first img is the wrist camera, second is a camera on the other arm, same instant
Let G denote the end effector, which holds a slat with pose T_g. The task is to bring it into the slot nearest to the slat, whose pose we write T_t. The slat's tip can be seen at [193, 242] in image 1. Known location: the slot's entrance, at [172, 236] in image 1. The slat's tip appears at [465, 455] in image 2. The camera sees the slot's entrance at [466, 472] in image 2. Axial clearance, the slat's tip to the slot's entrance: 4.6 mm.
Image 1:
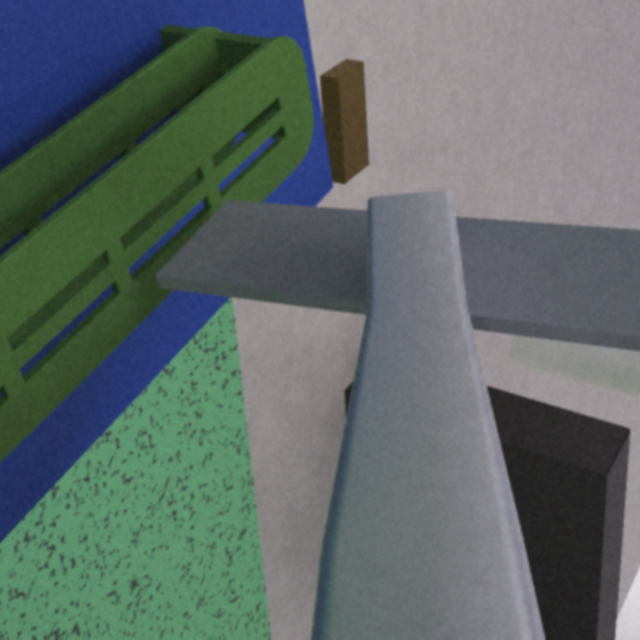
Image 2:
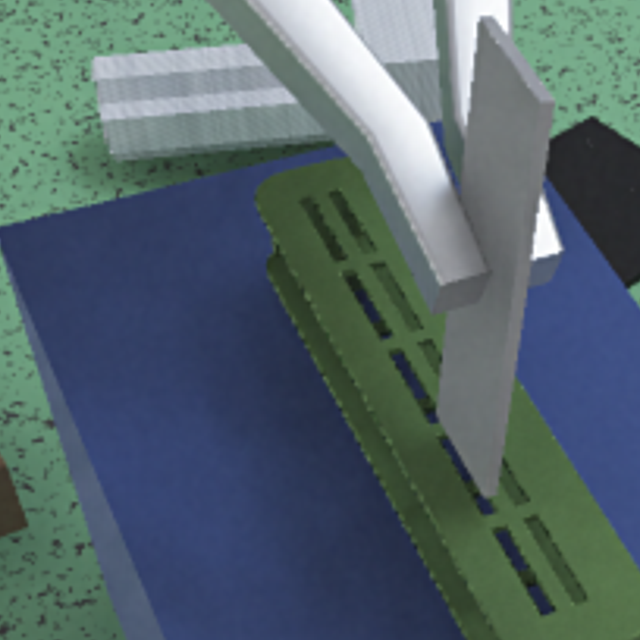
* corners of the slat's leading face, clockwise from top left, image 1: [225, 200], [229, 211], [159, 287], [154, 275]
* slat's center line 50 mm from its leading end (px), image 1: [467, 269]
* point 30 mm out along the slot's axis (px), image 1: [321, 276]
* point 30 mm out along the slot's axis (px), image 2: [458, 346]
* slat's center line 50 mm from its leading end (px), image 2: [494, 228]
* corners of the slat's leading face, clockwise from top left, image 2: [436, 415], [448, 413], [496, 495], [483, 498]
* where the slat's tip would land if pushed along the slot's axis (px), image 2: [467, 473]
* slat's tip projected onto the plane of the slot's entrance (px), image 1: [172, 236]
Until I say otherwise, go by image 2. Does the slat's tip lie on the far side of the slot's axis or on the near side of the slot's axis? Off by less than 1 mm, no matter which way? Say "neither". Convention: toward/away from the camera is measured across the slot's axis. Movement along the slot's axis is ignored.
neither
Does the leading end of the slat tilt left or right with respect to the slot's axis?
left
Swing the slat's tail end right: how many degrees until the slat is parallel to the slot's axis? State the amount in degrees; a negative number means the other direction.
-8
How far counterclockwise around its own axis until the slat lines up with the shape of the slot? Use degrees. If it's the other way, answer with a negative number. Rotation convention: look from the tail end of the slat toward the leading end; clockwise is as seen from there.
-1
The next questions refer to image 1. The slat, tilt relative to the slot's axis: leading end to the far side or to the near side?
far side
